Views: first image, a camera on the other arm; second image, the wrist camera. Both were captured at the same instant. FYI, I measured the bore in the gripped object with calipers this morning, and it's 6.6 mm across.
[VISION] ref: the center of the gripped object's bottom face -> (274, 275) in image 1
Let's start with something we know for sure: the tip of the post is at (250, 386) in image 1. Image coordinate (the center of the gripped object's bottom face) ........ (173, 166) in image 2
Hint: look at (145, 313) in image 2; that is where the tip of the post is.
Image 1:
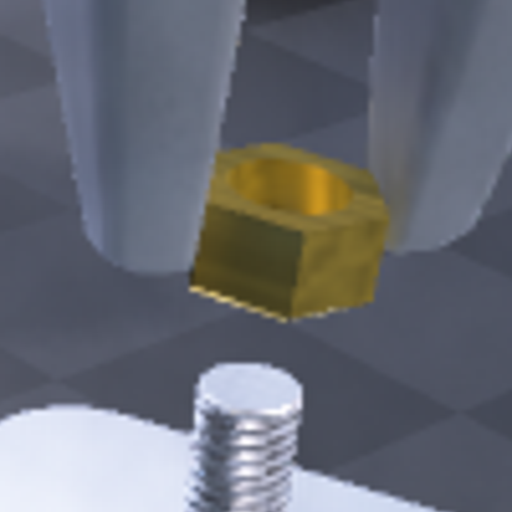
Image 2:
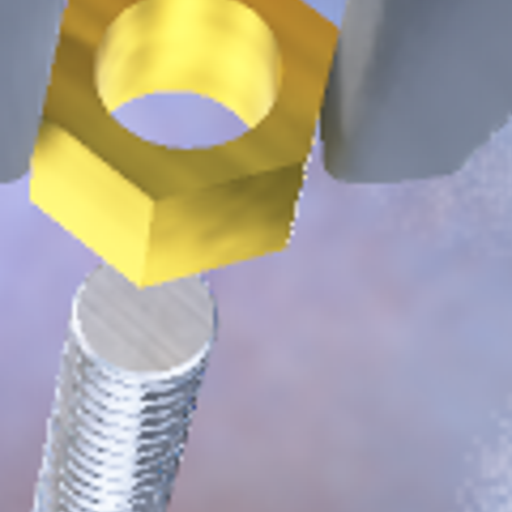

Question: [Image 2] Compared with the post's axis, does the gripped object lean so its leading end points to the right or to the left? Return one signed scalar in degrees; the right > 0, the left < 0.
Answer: 3
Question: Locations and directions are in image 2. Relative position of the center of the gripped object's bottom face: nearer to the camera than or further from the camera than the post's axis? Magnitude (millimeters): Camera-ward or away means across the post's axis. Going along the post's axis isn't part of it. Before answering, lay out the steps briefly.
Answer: Image 2: leading end at (173, 166), post at (145, 313)
Image 1: leading end at (274, 275), post at (250, 386)
Let g be the gap along the axis, d the offset away from image 2's camera, and s the offset to the right in image 2
s ≈ -0.3 mm
In image 2 it looks 5.1 mm out along the axis: 0.58 g + 0.82 d = 5.1
In image 1 it looks 5.9 mm out along the axis: 0.88 g - 0.46 d - 0.1 s = 5.9
Solving: g = 7.2 mm, d = 1.1 mm
Final answer: further, 1.1 mm
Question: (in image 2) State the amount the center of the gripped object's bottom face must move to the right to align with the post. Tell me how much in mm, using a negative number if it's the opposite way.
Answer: 0.3
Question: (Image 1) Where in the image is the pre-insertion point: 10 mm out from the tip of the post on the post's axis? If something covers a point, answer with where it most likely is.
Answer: (271, 218)
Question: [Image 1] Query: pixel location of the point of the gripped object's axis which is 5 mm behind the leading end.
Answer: (290, 187)
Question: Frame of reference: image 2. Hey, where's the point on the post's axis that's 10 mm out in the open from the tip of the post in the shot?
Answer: (185, 144)
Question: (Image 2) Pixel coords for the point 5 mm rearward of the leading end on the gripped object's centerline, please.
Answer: (188, 70)
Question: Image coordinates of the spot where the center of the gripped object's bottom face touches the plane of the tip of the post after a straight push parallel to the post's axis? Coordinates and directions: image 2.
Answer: (144, 287)
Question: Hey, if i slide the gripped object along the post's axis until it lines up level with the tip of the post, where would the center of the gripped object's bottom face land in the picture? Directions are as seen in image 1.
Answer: (258, 396)
